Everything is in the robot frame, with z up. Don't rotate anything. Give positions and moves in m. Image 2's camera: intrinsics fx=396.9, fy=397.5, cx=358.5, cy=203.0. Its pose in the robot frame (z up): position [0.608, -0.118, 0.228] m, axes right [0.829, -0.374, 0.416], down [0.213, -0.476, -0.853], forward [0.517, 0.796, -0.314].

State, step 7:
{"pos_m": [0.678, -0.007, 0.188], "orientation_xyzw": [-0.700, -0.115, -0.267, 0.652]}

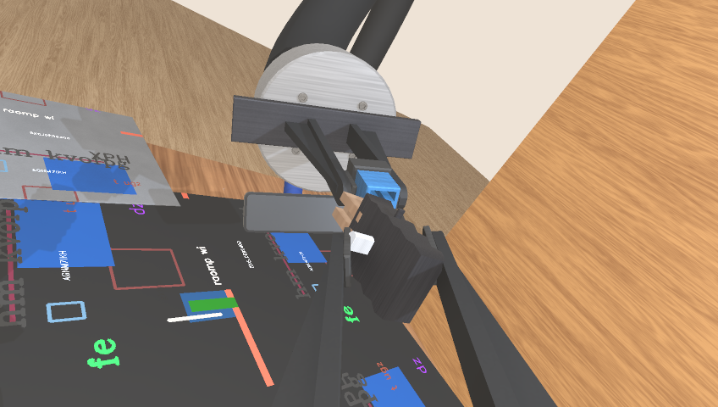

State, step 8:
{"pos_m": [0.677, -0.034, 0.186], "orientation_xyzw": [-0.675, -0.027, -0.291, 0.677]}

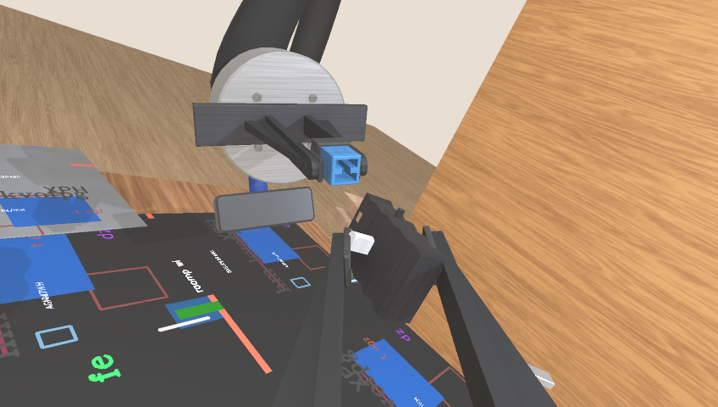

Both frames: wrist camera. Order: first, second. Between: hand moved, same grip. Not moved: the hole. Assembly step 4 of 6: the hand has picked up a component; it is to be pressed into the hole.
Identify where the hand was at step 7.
[0.678, -0.007, 0.188]
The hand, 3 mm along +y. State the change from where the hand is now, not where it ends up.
[0.000, 0.003, 0.000]
